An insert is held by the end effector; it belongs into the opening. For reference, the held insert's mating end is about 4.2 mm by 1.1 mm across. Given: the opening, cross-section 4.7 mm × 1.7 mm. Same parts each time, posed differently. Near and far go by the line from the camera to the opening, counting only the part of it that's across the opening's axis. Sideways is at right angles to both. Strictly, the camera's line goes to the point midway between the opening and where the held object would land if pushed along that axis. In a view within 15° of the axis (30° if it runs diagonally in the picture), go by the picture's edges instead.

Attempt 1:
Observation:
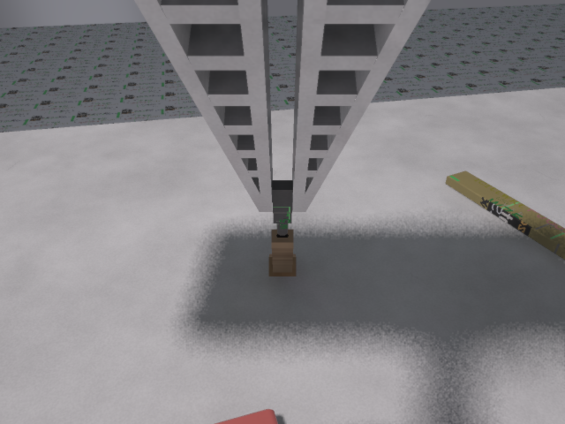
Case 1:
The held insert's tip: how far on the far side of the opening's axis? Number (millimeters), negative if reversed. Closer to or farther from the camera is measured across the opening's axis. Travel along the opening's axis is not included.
0.0
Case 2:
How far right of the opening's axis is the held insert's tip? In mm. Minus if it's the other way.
0.0
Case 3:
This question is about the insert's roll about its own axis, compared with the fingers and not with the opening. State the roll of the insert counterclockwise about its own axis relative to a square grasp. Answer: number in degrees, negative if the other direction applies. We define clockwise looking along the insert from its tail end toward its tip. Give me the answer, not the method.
0
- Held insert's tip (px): (282,235)
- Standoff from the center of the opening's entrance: 0.6 mm

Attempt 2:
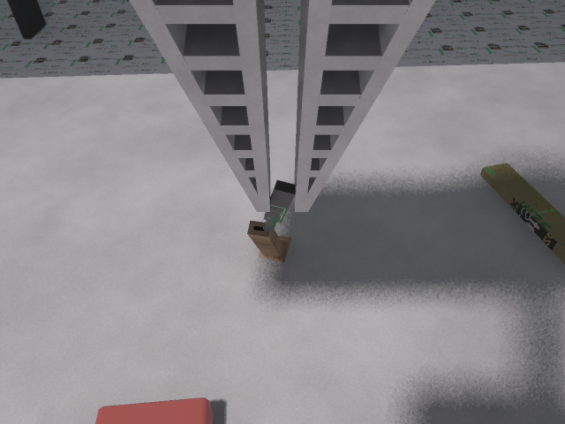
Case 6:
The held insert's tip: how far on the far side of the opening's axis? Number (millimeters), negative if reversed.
-2.8
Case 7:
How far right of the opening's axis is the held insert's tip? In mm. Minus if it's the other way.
2.2
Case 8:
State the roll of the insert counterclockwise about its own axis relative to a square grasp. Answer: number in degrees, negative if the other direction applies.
-10
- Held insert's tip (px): (267,231)
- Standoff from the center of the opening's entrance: 0.4 mm

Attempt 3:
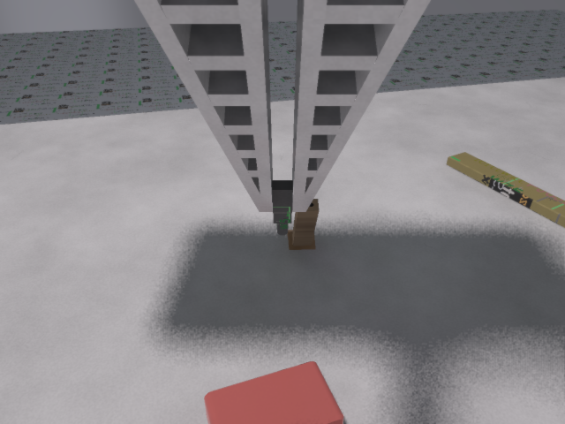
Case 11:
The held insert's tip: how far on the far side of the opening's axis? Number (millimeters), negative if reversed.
-14.9
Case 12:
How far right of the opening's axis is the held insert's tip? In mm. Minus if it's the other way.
-8.4
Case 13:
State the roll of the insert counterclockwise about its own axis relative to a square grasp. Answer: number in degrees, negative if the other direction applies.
0
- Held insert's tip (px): (282,235)
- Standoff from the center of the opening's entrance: 0.2 mm
